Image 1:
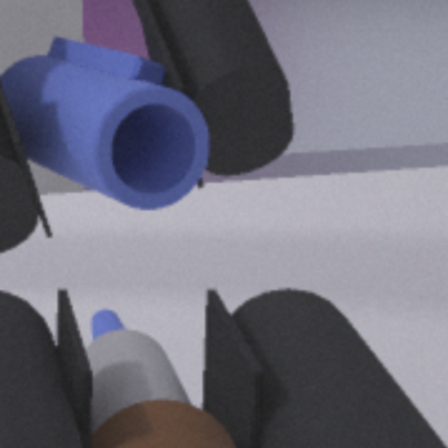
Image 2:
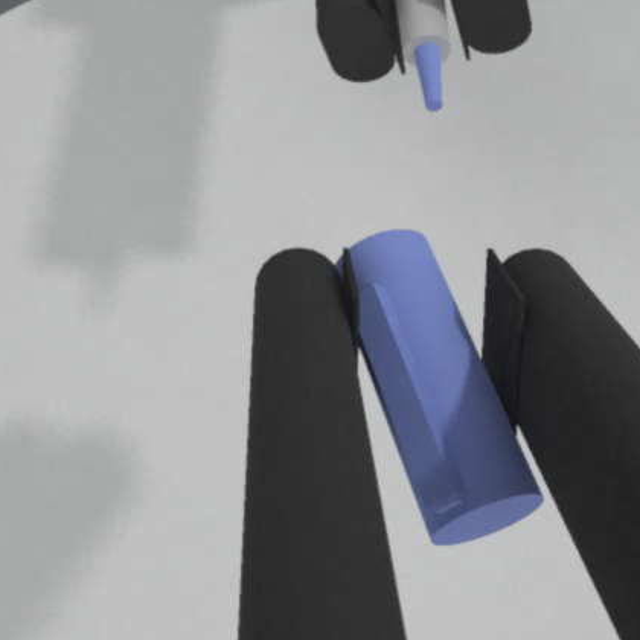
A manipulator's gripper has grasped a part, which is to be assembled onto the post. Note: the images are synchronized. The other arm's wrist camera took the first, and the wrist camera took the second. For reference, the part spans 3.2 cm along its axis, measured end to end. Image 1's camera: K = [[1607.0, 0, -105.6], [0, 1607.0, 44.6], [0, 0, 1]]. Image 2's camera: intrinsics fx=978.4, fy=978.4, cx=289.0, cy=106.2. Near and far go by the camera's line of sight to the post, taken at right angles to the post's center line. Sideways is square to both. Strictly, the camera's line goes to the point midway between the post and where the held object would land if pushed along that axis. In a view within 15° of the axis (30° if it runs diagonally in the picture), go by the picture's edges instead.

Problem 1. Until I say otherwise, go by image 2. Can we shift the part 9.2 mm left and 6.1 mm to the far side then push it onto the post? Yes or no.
No. That move goes the wrong way. Tilt the part's rear end 16° left and 3° to the near side, pivoting on its leading end. Move the part 9.2 mm right and 6.1 mm to the far side. Then slide it straight on.
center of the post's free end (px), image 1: [105, 323]
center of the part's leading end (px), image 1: [153, 148]
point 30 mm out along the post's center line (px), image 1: [66, 216]
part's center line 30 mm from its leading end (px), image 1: [45, 109]
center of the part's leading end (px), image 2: [379, 257]
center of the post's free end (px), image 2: [434, 106]
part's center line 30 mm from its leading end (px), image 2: [478, 498]
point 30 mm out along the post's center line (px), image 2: [458, 290]
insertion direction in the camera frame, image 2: [-0.01, -0.77, 0.64]
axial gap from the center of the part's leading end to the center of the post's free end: 28.0 mm
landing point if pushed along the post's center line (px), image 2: [366, 85]
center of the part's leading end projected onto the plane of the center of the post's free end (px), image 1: [207, 235]
